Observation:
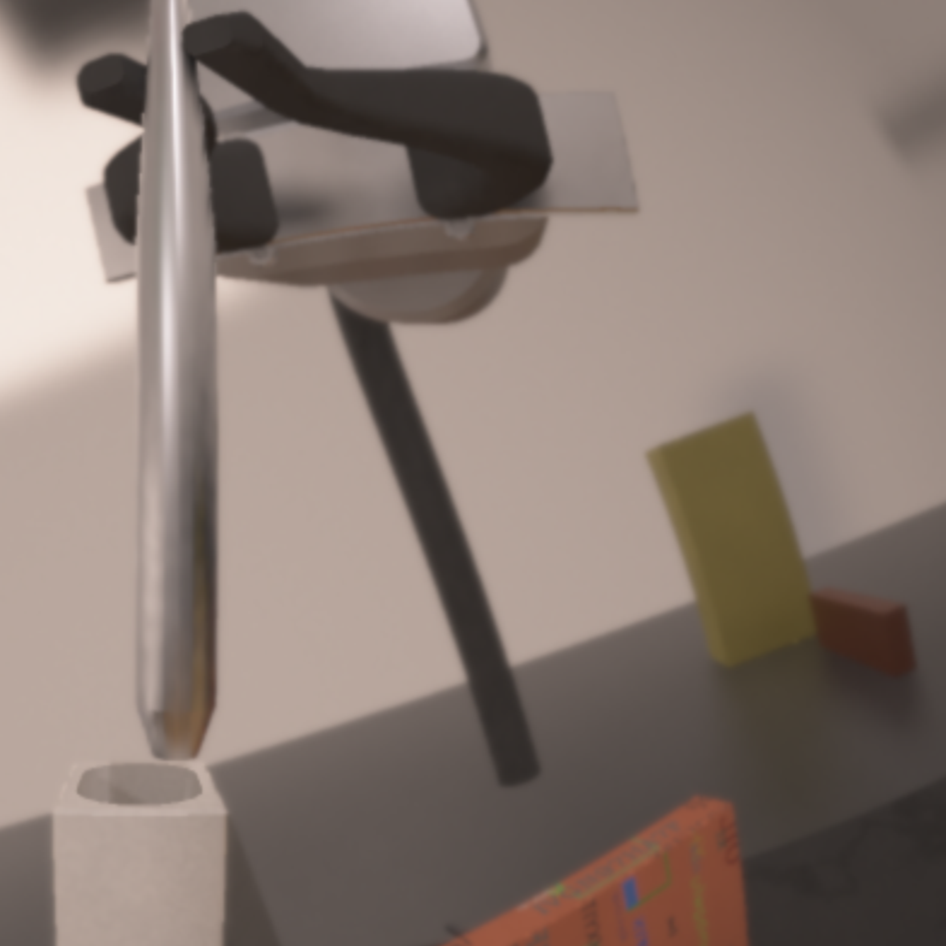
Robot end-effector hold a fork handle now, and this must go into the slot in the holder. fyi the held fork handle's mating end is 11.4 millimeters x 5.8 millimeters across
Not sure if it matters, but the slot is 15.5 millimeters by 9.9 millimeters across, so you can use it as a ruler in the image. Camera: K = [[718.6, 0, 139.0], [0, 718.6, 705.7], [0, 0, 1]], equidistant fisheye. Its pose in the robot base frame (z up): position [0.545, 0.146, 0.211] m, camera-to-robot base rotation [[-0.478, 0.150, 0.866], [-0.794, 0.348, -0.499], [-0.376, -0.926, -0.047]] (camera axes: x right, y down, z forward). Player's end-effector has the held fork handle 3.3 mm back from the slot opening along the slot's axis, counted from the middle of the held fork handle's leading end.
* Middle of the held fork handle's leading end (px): [174, 749]
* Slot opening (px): [139, 781]
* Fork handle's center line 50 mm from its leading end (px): [172, 138]
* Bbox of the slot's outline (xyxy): [76, 763, 202, 805]
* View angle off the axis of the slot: 77°
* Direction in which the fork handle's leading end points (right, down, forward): [0.00, 0.98, 0.18]
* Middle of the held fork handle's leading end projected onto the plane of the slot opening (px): [174, 792]
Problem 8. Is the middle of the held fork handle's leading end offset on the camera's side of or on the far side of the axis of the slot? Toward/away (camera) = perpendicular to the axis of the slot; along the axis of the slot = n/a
Camera's side
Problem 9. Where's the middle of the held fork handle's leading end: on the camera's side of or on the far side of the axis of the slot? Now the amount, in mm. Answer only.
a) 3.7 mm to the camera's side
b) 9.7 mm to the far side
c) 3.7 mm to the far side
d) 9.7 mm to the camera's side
a
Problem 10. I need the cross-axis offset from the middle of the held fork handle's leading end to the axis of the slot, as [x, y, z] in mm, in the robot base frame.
[4.5, 0.1, 1.2]
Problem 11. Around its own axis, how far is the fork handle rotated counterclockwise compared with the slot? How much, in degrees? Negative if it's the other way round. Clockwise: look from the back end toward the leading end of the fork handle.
-1
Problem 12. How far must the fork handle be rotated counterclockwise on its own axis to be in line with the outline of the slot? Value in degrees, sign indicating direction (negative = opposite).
+1
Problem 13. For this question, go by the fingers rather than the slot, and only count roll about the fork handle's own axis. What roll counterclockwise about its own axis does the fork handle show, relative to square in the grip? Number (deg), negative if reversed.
+30
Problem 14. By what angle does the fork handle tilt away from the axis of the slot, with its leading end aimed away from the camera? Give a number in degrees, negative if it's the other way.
+4
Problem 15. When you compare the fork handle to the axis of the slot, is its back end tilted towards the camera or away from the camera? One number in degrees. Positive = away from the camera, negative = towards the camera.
-4
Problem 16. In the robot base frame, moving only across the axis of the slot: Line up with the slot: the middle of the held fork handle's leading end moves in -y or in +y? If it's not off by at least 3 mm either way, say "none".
none
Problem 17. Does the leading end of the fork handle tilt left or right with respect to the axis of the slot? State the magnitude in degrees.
0°
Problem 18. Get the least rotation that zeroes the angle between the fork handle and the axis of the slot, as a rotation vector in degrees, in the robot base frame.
[2, 3, 1]
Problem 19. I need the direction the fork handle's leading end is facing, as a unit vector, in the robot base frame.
[0.30, 0.25, -0.92]
